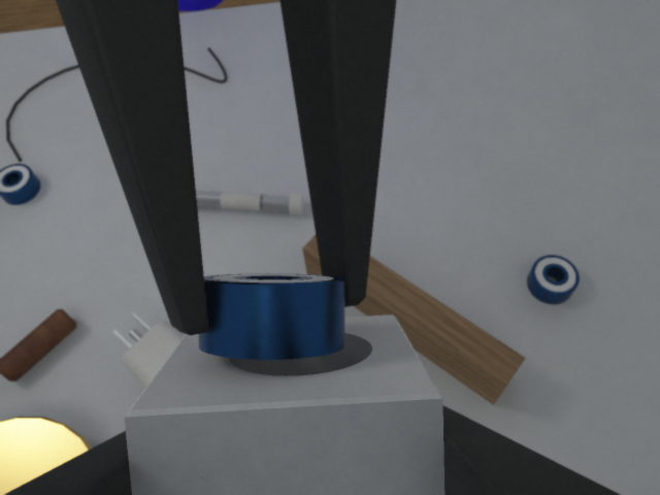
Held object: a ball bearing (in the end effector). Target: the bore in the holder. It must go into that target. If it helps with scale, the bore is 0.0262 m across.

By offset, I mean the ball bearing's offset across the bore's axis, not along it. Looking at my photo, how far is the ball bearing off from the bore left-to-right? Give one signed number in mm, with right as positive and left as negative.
-5.1 mm
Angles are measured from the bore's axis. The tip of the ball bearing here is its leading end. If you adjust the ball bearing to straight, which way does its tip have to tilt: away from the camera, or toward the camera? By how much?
Away from the camera, 7 degrees
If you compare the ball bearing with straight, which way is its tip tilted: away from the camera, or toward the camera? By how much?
Toward the camera, 7 degrees
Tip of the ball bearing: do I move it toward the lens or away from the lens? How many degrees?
Away from the lens, 7°
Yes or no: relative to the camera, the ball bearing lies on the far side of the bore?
No
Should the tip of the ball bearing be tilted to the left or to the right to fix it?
The tip should be tilted to the right.
